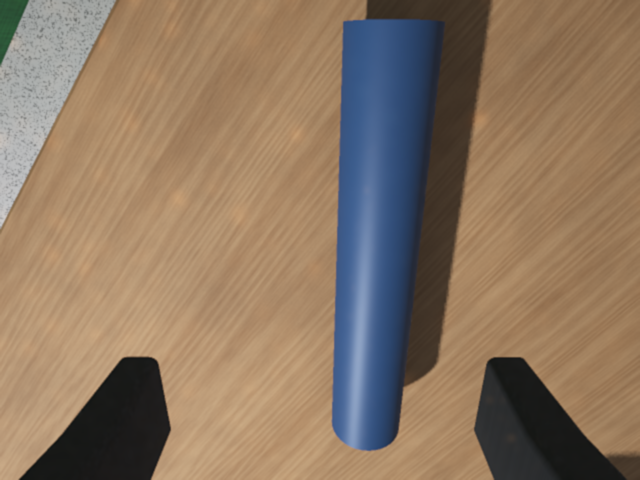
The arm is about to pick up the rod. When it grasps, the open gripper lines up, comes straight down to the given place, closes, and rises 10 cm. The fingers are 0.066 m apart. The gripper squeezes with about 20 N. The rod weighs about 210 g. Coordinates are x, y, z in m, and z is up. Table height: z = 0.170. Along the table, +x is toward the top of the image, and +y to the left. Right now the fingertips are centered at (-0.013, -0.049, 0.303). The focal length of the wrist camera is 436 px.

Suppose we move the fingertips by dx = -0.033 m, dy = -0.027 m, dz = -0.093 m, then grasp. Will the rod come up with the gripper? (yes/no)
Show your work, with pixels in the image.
Open fingertips: (308, 299) and (459, 299)
Their height above the table: 0.040 m
Way in: clear.
Between the pads: nothing. They close 0.002 m short of it.
Answer: no
